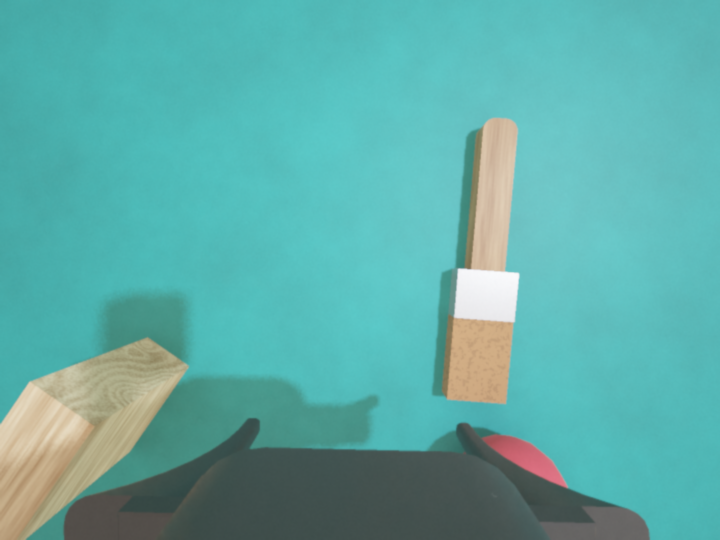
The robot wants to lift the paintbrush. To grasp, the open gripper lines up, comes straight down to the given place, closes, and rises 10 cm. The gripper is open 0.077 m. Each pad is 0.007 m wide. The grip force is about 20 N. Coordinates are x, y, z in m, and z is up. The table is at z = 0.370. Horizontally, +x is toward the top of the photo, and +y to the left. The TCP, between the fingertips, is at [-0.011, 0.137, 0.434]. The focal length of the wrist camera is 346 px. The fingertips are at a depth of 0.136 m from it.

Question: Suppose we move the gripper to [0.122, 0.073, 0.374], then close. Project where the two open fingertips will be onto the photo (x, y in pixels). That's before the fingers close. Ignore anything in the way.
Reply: [405, 135] and [545, 138]

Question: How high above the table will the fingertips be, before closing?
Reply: 0.004 m

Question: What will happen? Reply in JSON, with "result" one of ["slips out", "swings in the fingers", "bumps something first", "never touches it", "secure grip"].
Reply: {"result": "secure grip"}
